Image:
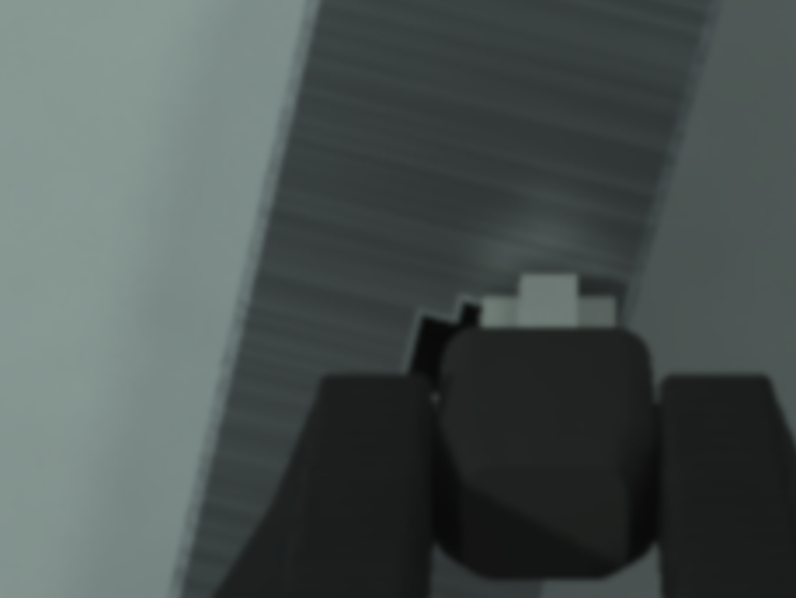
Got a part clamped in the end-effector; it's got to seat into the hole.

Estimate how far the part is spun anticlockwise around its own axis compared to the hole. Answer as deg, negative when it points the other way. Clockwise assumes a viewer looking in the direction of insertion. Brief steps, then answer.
Across its leading end, its midline runs from (484, 331) to (613, 331)
Matched to the hole, that would run from (486, 316) to (611, 346)
So it's rolled about 14° anticlockwise
Final answer: 14
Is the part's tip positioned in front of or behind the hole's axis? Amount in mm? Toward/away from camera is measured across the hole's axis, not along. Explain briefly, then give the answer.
Leading end at (549, 331), hole at (478, 366)
Gap along the axis ≈ 2.5 mm
Pushed straight in, it lands at (549, 321)
Its miss has a component of 49.0 px toward the viewer
Scale that way ≈ 10.25 px/mm
Offset = 49.0 / 10.25 = 4.8 mm
Final answer: In front, 4.8 mm
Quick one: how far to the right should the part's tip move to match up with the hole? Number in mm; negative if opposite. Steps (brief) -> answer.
Leading end at (549, 331), hole at (478, 366)
Gap along the axis ≈ 2.5 mm
Pushed straight in, it lands at (549, 321)
Its miss has a component of 68.5 px to the right
Scale that way ≈ 10.99 px/mm
Offset = 68.5 / 10.99 = 6.2 mm
Final answer: -6.2
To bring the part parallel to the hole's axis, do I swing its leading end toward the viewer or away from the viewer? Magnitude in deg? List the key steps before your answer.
If it were straight, the part would be seen about 21° from end-on
It's seen about 21° from end-on
Its back end leans 21 - 21 = 0°
Final answer: 0°
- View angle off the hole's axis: 22°
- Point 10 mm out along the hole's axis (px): (474, 410)
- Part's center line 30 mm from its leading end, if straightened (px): (547, 475)
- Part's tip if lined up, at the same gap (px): (477, 377)
